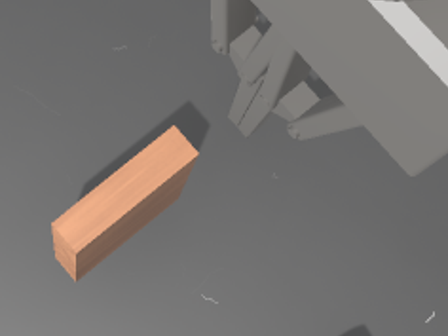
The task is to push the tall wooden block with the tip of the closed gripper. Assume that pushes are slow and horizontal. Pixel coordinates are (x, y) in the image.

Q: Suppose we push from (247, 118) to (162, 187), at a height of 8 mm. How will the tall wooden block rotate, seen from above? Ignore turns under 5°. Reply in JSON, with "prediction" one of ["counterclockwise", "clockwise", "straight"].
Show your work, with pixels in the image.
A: In the image, it goes mostly left.
The center of mass is at (121, 210). Projected to the push's height, it's at (117, 224).
The push's line passes through the center of mass.
Pushing left, through the center of mass, slides it with almost no turn.
Answer: {"prediction": "straight"}
